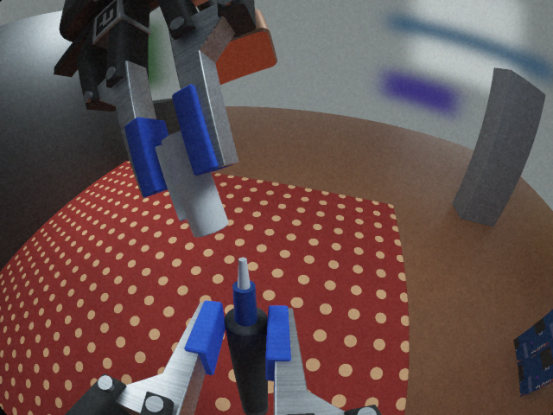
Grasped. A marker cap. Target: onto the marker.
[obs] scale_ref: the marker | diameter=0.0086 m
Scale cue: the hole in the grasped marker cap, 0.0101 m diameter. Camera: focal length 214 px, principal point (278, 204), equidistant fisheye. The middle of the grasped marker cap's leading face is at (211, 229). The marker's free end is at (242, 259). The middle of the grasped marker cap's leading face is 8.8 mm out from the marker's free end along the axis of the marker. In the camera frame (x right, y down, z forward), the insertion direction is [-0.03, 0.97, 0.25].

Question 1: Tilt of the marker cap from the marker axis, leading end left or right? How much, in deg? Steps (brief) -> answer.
Leading end at (211, 229)
30 mm back along its center line: (180, 138)
If it were straight, that would be at (208, 131)
The difference has a component of 30.3 px left
At about 3.26 px/mm, that's 30.3 / 3.26 = 9.3 mm
Its rear end leans asin(9.3 / 30) = 18° that way, so its leading end points right
So: Right, 18°
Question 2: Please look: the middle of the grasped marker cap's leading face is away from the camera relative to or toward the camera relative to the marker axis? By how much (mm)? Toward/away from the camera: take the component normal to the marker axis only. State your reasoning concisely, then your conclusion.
Leading end at (211, 229), marker at (242, 259)
Gap along the axis ≈ 8.8 mm
Pushed straight on, it lands at (213, 254)
Its miss has a component of 6.2 px away from the camera
Scale that way ≈ 1.48 px/mm
Offset = 6.2 / 1.48 = 4.2 mm
So: Away, 4.2 mm
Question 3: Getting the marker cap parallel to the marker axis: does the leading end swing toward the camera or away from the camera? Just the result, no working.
Away
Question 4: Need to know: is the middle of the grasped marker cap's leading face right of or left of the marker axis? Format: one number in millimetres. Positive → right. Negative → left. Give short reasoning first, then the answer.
Leading end at (211, 229), marker at (242, 259)
Gap along the axis ≈ 8.8 mm
Pushed straight on, it lands at (213, 254)
Its miss has a component of 28.8 px left
Scale that way ≈ 3.09 px/mm
Offset = 28.8 / 3.09 = 9.3 mm
So: -9.3
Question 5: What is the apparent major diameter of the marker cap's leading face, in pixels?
38 px
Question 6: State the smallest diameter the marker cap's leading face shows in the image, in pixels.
8 px
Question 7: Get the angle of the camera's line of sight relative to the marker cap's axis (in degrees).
78°
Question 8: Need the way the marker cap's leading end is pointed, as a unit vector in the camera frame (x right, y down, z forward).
[0.30, 0.93, 0.20]
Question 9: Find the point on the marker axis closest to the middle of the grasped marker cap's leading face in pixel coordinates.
(241, 233)
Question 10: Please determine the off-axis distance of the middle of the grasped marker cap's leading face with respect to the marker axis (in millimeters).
10.2 mm
